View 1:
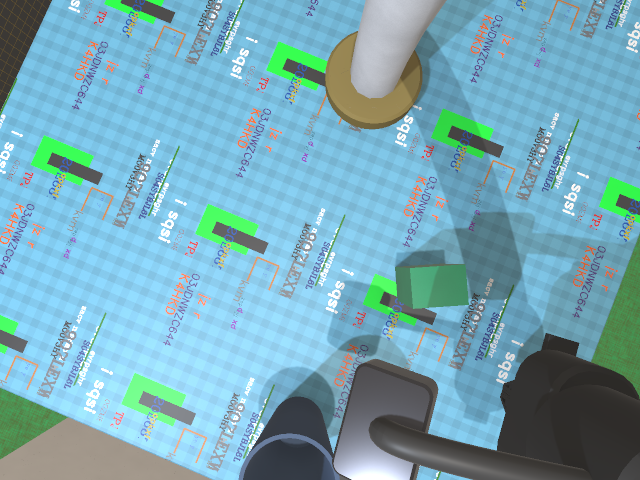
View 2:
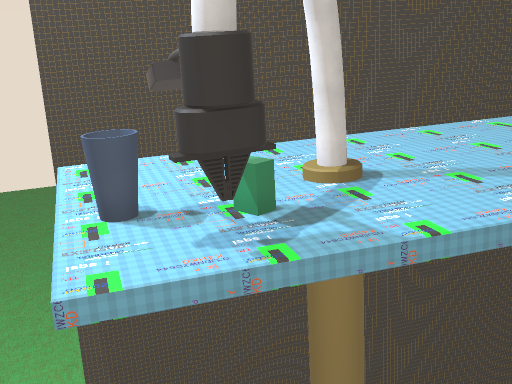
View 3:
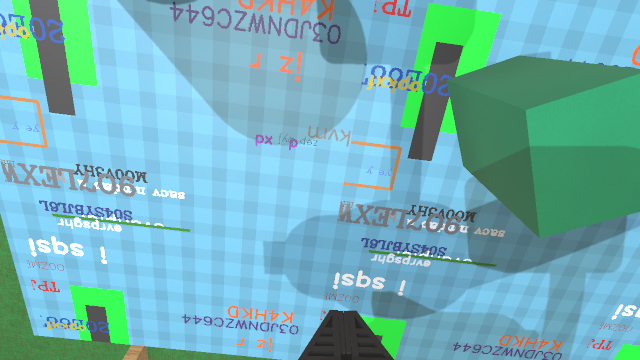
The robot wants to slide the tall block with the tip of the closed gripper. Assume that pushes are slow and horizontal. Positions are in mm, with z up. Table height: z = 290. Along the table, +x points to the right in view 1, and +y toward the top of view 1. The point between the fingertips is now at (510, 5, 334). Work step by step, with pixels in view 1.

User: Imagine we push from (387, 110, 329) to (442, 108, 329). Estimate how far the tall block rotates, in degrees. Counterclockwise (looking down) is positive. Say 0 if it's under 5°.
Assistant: Center of mass: (428, 284)
Path: (357, 264) to (421, 266)
Looking along the push, its line passes 15 mm left of the center of mass.
Pushing on the left turns it clockwise.
Answer: -21
